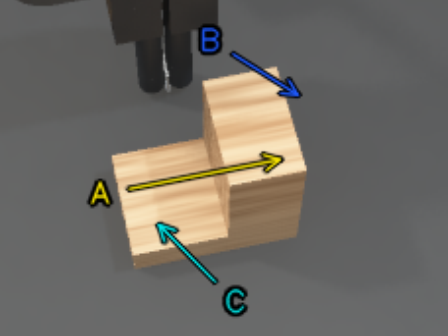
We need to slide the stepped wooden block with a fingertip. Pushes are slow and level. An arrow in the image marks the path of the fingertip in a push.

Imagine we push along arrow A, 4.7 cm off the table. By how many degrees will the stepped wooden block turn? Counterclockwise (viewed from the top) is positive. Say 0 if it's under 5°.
34
